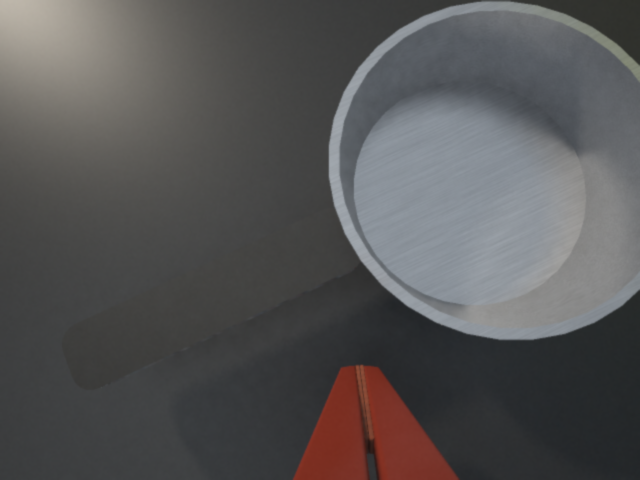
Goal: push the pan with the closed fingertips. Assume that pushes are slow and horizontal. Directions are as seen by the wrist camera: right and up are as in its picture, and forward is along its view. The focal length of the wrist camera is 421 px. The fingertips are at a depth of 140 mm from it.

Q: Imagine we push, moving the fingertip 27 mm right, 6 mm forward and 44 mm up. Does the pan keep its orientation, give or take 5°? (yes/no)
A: yes

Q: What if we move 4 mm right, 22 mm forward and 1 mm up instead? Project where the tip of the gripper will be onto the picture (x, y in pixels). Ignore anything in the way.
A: (363, 349)

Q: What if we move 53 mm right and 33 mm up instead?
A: (519, 271)

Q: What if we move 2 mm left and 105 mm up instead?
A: (352, 54)
